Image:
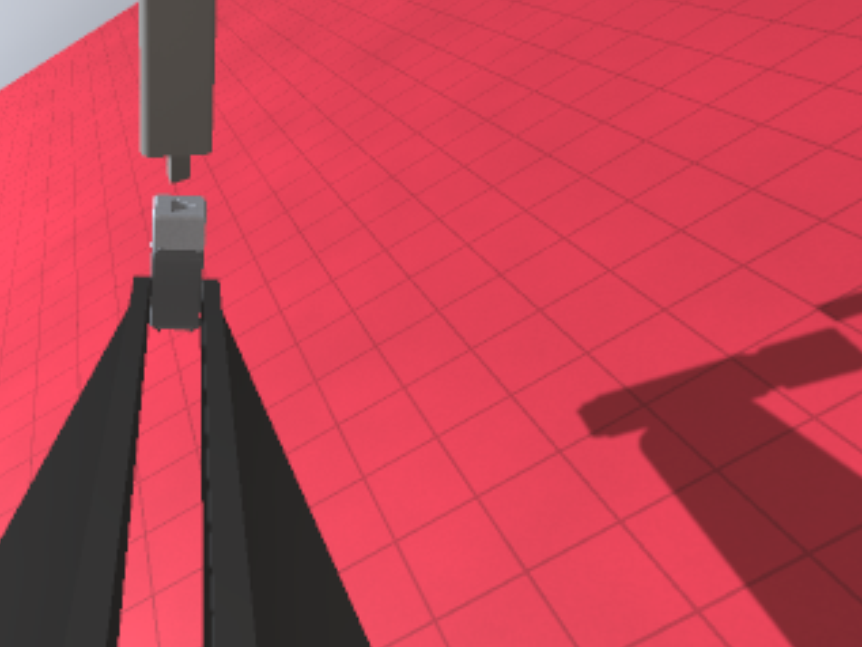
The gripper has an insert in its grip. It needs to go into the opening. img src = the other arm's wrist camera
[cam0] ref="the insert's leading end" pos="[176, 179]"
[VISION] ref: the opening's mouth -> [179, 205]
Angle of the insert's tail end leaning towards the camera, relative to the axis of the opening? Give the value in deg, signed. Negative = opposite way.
-2
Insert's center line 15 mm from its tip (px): [176, 97]
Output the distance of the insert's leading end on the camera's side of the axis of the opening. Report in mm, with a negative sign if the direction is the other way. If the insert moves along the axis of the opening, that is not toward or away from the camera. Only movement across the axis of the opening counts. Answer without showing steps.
-7.7
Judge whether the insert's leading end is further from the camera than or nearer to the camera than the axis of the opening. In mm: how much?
7.7 mm further
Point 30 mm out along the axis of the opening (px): [187, 28]
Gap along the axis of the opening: 1.1 mm
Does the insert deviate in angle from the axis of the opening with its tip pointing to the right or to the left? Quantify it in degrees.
2° right
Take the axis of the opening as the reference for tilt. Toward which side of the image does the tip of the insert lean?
Right
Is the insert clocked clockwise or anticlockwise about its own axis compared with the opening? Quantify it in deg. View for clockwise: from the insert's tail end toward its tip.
Hard to tell from this view: somewhere between 27° clockwise and 24° anticlockwise. I'd look again from closer, or from another side.
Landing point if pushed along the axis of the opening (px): [176, 184]
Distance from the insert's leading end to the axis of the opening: 7.7 mm
